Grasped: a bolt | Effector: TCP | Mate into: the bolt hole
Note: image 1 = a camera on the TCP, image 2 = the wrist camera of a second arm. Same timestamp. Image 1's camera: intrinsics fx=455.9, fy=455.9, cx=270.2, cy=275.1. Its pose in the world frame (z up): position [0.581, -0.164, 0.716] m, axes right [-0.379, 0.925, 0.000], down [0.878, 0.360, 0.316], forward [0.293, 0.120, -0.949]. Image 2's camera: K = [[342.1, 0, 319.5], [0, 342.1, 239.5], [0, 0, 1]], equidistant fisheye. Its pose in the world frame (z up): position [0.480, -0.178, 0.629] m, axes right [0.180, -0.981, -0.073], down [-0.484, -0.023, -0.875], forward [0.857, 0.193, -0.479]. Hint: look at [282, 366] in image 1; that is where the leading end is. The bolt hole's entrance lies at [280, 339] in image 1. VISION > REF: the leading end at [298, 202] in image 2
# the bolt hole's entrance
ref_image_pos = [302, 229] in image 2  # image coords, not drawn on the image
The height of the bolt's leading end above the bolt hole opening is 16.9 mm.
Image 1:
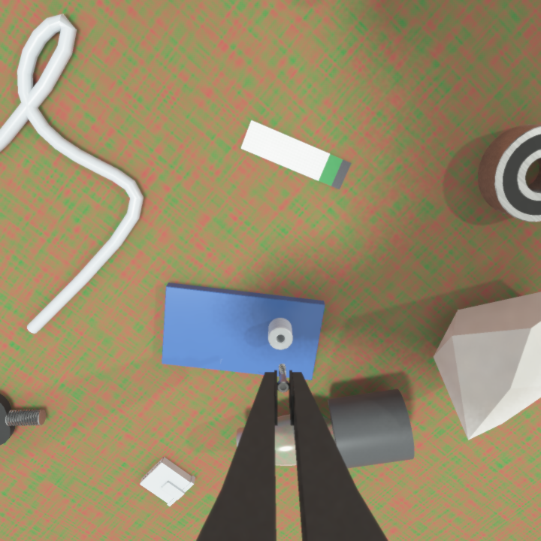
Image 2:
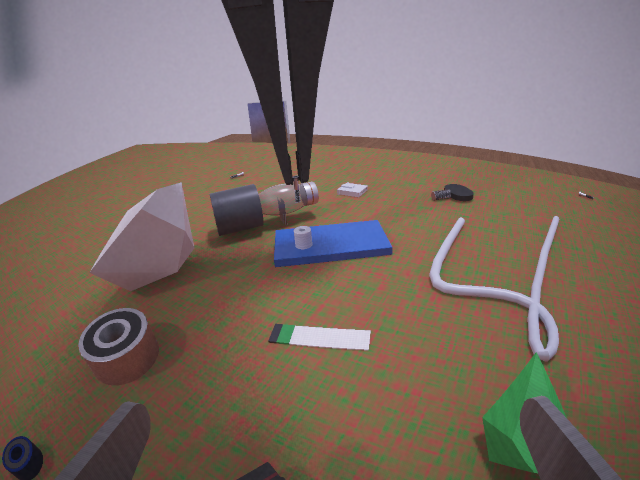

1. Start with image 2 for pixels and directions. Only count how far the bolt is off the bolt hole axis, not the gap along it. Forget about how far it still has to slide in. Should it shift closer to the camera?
Yes

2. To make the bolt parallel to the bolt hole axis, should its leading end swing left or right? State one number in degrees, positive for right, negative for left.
0

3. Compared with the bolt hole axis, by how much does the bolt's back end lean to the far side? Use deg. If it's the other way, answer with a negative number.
-2
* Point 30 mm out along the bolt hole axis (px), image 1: [282, 374]
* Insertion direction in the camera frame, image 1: [0.00, -0.32, 0.95]
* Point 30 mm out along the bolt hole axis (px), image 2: [297, 183]
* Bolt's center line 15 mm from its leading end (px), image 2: [295, 179]
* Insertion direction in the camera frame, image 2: [0.07, 0.87, 0.48]
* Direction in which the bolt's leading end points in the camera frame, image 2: [0.07, 0.86, 0.50]
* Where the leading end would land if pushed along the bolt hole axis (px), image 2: [300, 226]
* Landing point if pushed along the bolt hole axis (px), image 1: [281, 347]
